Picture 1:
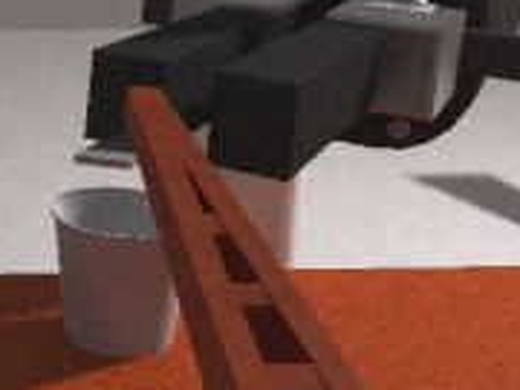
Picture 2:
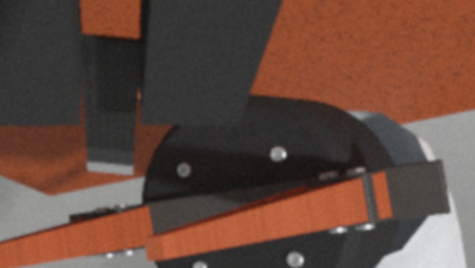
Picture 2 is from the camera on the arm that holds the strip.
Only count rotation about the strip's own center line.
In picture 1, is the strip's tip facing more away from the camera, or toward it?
toward
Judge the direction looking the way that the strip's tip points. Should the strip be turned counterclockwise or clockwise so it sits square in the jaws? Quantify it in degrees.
counterclockwise, 6°
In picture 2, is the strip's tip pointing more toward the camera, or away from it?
away
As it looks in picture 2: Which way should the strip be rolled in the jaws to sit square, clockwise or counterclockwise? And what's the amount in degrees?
counterclockwise, 6°
